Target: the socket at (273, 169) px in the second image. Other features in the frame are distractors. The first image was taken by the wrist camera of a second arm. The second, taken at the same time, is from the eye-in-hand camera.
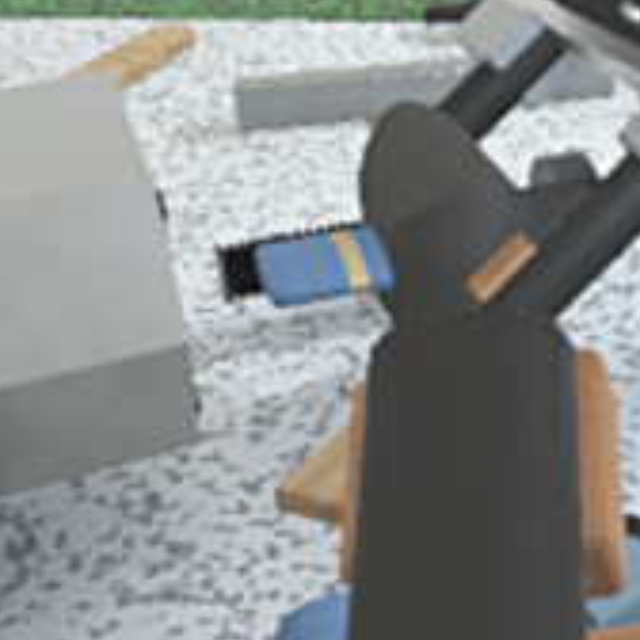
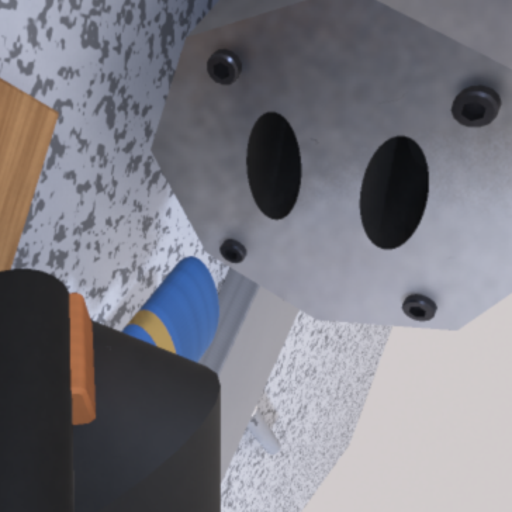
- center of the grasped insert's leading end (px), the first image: x=265, y=277
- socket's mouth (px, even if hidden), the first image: x=157, y=314
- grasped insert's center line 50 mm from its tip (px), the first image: x=498, y=234
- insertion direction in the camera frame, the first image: [-0.90, 0.23, -0.36]
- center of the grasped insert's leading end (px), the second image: x=196, y=303
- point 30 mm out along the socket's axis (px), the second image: x=194, y=284
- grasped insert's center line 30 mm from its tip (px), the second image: x=107, y=419
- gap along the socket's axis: 24.1 mm
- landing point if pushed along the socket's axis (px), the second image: x=254, y=217
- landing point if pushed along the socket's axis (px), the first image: x=146, y=305
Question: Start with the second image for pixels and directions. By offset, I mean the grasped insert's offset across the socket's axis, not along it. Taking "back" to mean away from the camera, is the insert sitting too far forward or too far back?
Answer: too far back
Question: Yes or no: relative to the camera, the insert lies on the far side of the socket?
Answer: Yes
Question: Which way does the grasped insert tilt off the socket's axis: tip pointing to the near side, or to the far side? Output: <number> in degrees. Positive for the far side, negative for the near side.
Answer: 5
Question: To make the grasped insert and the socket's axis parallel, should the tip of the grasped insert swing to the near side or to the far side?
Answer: near side
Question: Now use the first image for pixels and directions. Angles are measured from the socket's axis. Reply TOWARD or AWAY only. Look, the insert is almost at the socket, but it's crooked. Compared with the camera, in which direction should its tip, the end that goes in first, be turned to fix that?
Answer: TOWARD
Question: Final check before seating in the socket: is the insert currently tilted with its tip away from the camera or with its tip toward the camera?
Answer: It is tilted with its tip 5° away from the camera.
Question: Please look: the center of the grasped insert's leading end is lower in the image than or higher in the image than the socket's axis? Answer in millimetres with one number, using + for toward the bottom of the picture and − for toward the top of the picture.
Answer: -2.3
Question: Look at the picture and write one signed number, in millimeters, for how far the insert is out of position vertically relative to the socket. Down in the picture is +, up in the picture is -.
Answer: -2.3 mm
